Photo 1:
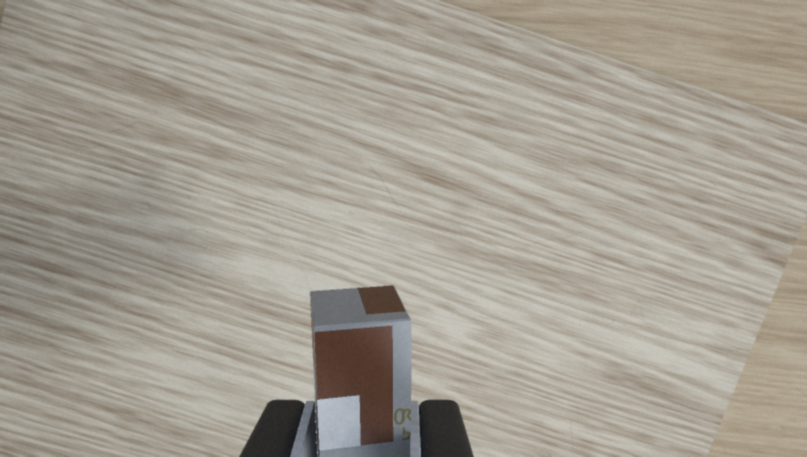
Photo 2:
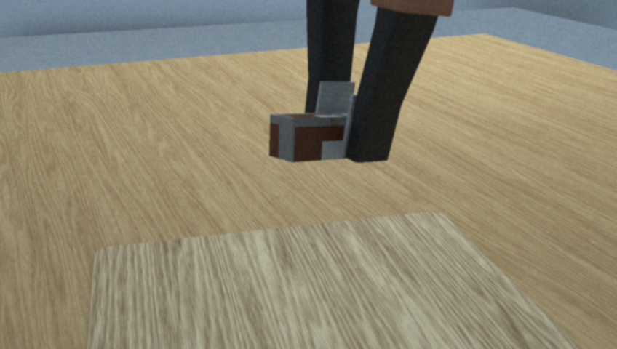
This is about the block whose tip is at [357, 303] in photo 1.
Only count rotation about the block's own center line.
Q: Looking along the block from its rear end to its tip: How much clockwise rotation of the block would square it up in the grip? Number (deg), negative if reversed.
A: -11

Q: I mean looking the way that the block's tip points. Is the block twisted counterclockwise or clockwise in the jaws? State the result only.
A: clockwise

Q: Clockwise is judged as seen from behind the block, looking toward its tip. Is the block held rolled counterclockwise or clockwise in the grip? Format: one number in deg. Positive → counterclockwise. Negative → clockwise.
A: -11
